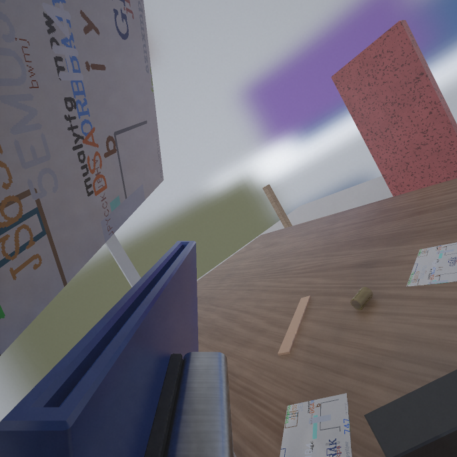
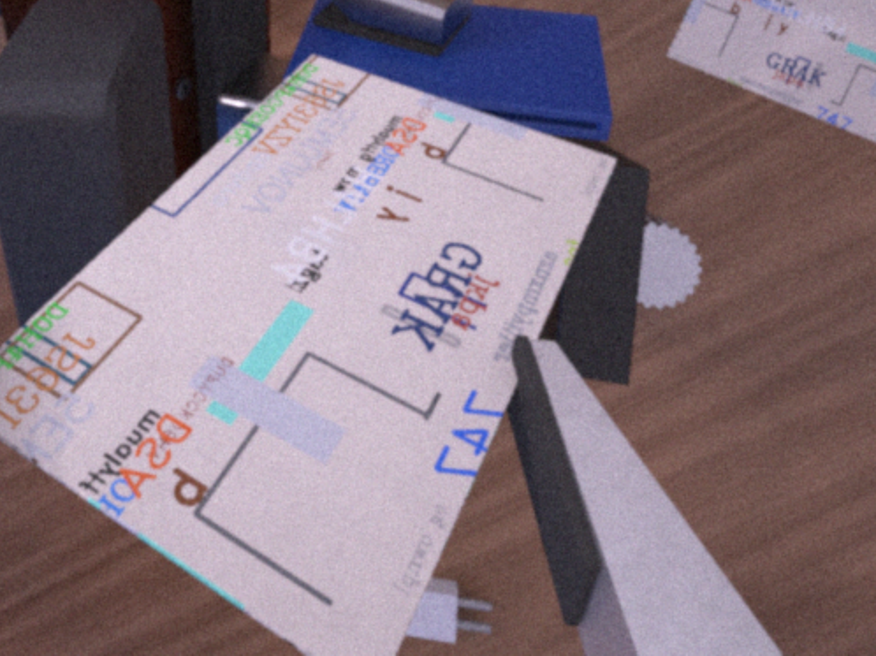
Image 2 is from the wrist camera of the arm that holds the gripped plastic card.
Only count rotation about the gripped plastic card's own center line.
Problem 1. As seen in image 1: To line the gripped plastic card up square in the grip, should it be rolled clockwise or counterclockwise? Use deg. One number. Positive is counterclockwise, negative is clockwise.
-0.9
